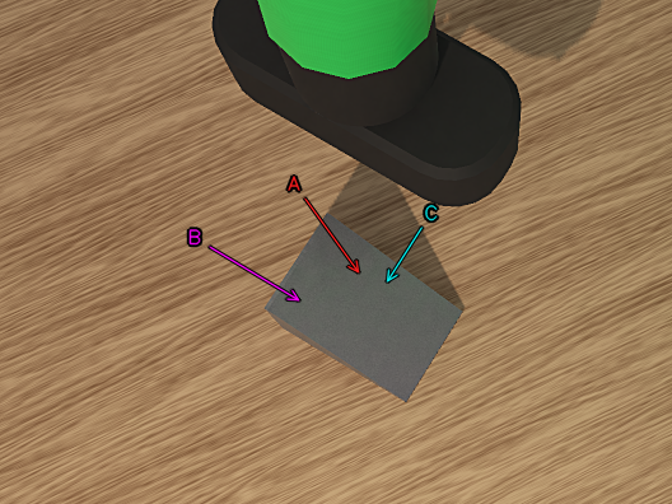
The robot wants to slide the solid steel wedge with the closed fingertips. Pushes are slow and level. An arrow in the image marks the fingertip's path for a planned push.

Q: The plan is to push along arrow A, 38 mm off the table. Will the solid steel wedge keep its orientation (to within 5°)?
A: No.
